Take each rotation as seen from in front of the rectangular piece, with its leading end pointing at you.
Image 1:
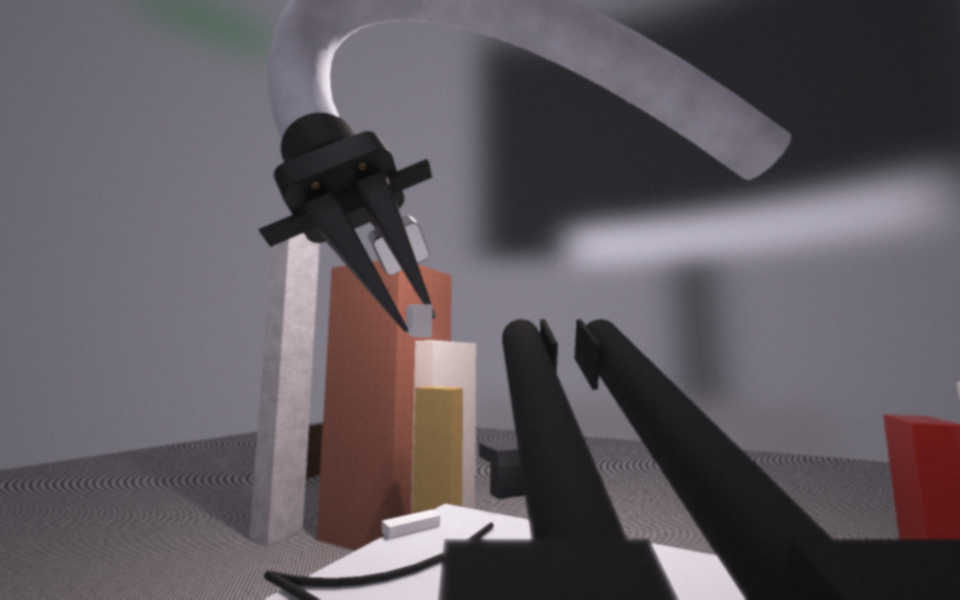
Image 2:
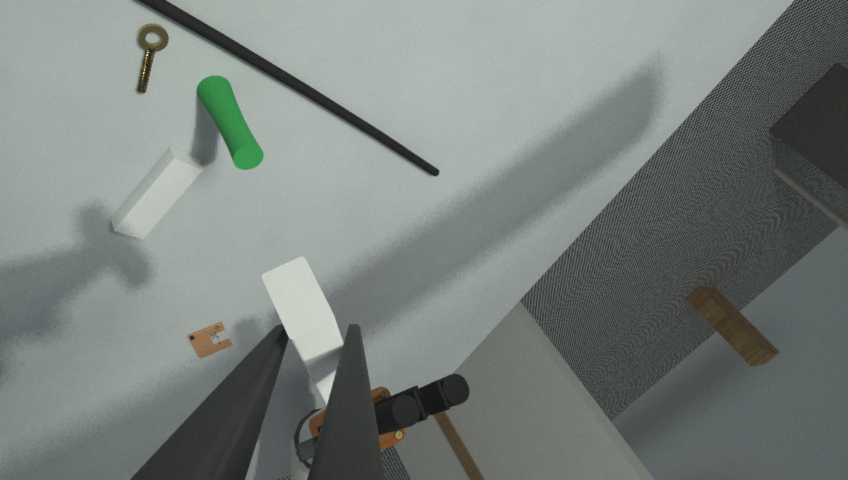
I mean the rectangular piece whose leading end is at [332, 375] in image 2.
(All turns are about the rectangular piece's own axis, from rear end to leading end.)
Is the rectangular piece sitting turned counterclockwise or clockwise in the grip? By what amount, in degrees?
29° clockwise
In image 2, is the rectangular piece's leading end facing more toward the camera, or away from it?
Away
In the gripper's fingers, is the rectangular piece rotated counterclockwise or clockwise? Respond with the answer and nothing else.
Clockwise
